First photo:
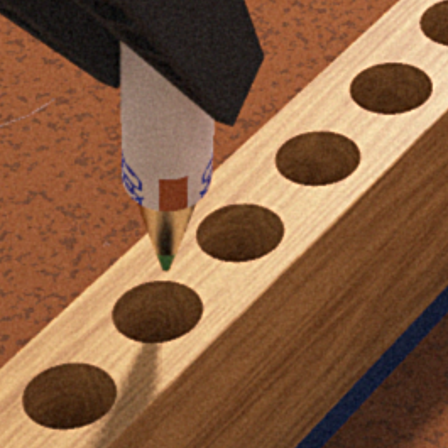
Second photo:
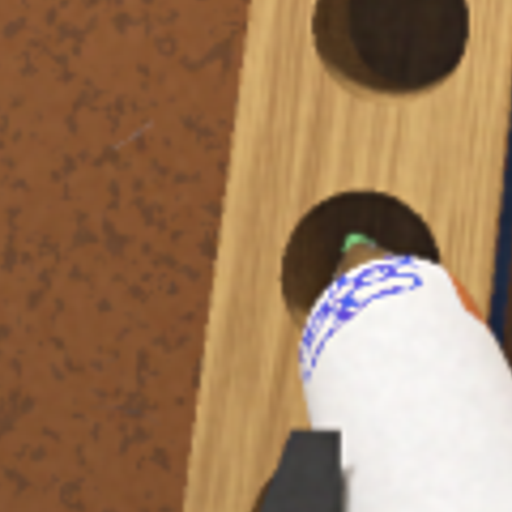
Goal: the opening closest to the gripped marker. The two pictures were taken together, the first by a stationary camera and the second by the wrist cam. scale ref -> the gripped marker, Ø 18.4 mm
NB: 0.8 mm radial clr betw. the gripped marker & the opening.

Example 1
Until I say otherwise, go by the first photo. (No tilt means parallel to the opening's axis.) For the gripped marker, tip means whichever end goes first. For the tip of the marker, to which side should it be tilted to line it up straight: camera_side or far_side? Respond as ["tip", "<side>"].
["tip", "camera_side"]
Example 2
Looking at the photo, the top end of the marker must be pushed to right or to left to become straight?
left
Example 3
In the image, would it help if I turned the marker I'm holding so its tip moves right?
Yes
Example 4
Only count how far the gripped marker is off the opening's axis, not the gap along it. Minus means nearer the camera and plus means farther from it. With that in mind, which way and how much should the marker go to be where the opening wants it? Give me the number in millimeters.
-4.1 mm
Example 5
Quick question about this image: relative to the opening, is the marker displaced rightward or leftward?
It's displaced rightward.
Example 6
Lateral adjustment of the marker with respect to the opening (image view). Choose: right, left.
Left
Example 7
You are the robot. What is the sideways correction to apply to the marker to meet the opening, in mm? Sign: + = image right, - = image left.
-3.0 mm
